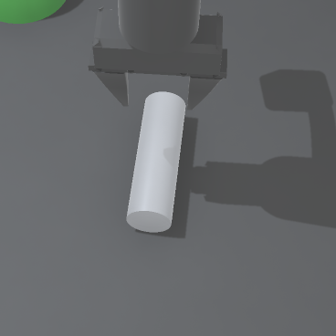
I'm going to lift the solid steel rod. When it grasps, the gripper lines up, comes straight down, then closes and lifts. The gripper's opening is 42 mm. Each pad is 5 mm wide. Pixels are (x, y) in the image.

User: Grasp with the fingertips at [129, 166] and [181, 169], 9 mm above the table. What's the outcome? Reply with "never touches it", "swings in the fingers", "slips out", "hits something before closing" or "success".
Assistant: success
